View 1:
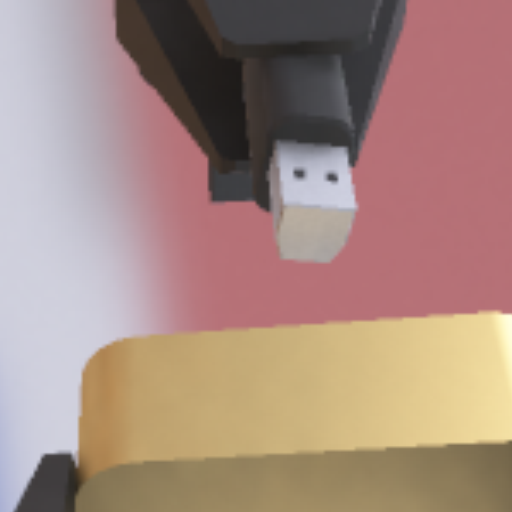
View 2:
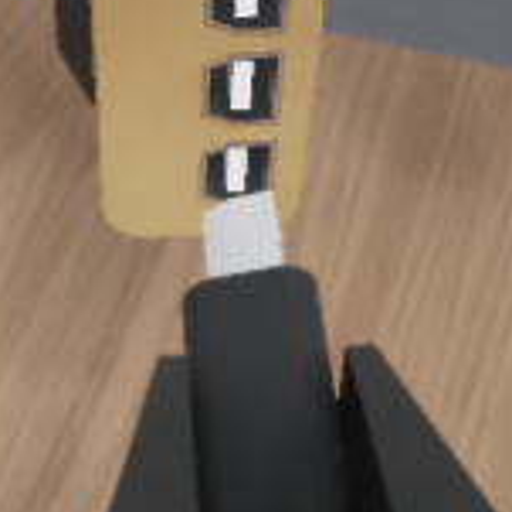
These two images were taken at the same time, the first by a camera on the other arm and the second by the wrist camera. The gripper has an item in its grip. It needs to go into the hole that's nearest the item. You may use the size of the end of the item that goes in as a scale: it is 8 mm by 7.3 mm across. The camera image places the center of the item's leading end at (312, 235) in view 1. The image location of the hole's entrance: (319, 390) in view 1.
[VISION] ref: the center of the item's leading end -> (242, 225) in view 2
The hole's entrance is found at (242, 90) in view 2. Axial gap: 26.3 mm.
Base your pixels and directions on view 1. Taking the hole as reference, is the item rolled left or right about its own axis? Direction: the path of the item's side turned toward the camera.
Right
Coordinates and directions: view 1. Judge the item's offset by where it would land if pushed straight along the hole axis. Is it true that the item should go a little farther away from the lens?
No
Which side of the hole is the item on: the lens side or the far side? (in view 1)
the far side
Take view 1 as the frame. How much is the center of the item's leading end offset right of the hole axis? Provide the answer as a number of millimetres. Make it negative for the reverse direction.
1.2
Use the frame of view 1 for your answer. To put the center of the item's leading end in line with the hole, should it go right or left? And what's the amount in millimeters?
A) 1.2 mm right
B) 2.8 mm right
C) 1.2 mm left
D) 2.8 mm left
C
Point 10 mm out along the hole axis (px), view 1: (310, 320)
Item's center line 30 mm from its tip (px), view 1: (291, 85)
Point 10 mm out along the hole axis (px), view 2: (248, 141)
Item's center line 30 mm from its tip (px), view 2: (267, 449)
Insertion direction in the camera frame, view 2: [0.02, -0.78, 0.63]
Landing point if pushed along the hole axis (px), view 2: (225, 79)
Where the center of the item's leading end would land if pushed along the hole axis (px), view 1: (334, 405)
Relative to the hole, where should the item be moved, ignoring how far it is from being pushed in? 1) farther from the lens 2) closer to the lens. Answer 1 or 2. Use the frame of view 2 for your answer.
1
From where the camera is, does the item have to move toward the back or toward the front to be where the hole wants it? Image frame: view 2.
back
